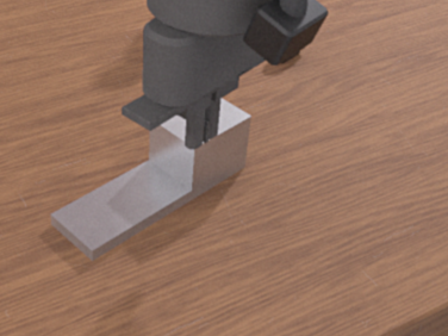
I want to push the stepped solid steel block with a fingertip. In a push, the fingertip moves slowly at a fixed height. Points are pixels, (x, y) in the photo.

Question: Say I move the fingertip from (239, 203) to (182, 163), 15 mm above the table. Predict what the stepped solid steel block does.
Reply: It slides along with almost no turn.
